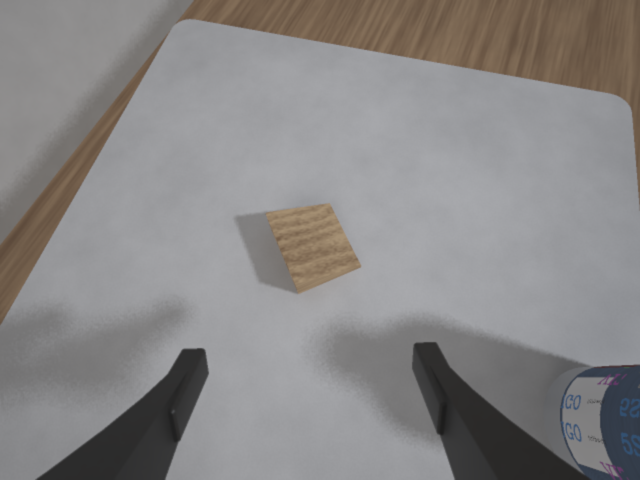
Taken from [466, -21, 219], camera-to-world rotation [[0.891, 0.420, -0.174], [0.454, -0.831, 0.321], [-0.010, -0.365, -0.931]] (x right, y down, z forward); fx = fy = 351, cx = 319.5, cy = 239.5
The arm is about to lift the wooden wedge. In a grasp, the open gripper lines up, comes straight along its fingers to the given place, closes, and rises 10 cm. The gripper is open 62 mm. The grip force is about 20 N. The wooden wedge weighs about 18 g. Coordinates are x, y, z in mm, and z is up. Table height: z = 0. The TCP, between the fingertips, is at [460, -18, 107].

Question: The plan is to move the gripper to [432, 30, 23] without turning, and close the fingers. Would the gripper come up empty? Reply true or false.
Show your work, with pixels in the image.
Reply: Open fingertips: [258, 267] and [364, 264]
Their height above the table: 23 mm
Way in: clear.
The fingers overlap it by 5 mm from their tips.
They meet a corner or a slope.
That's too steep for friction to hold.
Answer: true

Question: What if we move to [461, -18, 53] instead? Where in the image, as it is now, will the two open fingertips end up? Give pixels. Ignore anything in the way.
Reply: [247, 367] and [386, 364]

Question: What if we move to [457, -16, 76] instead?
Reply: [229, 356] and [388, 352]

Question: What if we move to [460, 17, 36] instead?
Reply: [286, 305] and [405, 302]

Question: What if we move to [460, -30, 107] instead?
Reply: [185, 398] and [397, 393]

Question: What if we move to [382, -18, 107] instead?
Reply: [19, 253] and [200, 248]

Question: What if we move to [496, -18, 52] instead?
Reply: [317, 407] and [461, 403]

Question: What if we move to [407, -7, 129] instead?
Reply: [50, 230] and [269, 224]

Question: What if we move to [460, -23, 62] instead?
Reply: [233, 377] and [382, 373]
